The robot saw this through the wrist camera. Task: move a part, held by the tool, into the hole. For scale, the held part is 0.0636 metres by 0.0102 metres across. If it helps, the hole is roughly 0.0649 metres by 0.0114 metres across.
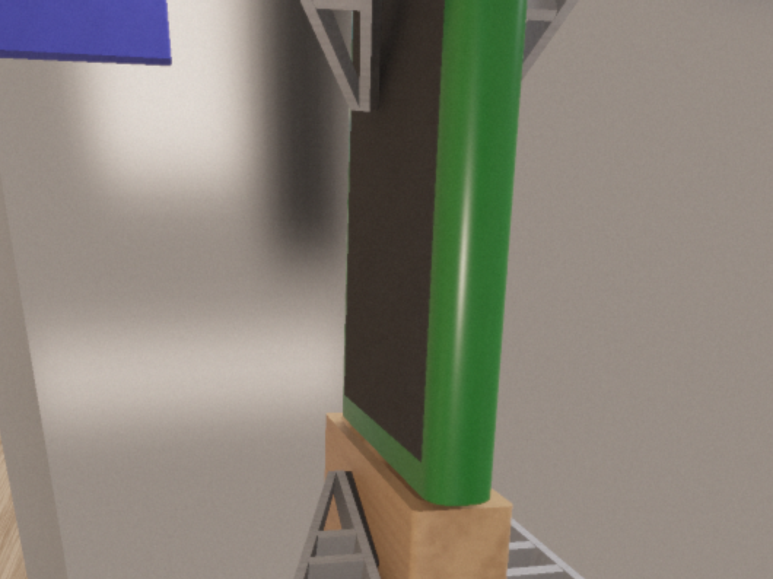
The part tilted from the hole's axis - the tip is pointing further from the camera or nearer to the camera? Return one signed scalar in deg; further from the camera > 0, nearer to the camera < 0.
0
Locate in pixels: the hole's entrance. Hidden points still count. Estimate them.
(399, 449)
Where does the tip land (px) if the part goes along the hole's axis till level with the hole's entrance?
(401, 459)
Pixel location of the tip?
(401, 448)
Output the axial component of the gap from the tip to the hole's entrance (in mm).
2
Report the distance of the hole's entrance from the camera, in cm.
13.8 cm
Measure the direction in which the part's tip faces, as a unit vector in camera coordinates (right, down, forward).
[-0.04, 0.97, 0.23]
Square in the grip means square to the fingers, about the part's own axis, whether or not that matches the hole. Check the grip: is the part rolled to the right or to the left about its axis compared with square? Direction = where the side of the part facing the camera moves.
right
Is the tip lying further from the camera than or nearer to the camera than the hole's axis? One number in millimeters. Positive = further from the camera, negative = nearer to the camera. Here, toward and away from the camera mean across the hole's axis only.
-7
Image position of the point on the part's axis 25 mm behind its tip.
(407, 308)
